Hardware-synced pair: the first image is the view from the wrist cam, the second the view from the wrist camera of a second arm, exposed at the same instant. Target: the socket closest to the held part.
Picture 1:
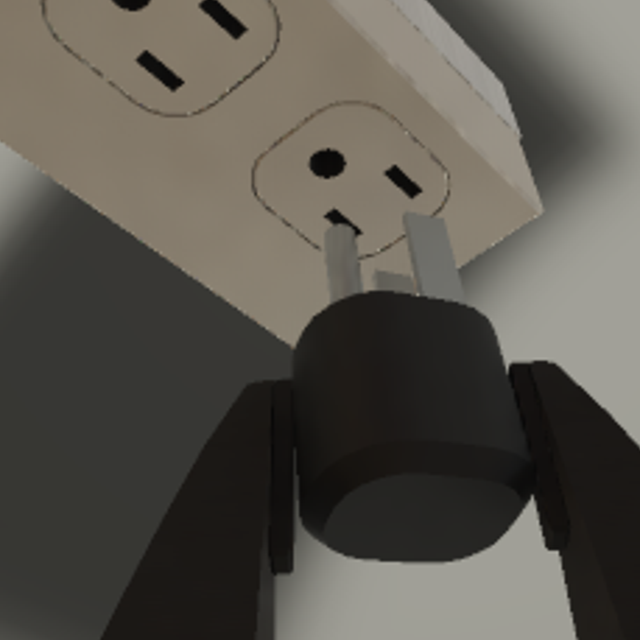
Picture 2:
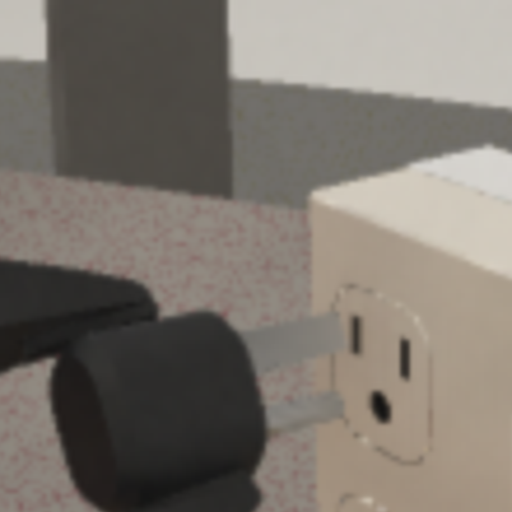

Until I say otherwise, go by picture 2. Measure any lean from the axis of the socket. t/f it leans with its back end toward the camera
true
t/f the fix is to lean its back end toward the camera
false
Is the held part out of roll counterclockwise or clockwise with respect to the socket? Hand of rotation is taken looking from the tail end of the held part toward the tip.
counterclockwise
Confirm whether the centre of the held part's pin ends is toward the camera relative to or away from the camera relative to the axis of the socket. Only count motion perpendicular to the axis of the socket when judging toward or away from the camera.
toward
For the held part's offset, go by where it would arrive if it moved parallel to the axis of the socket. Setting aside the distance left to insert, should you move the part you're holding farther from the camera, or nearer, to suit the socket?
Farther
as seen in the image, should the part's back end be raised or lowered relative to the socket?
it should be lowered.
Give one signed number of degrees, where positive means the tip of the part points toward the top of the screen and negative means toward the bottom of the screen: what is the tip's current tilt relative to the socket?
-3.5
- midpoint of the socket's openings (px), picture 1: (352, 185)
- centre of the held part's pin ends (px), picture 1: (375, 240)
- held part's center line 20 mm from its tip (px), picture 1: (393, 345)
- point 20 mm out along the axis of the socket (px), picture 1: (359, 273)
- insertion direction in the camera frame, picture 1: [-0.09, -0.56, 0.82]
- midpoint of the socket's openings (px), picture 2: (380, 375)
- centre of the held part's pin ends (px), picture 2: (328, 368)
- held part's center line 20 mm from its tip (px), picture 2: (224, 395)
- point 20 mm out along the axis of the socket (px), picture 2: (281, 409)
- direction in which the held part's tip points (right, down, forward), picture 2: [0.72, -0.22, 0.66]
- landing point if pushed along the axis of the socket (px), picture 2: (378, 352)
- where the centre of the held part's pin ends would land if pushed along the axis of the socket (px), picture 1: (371, 197)
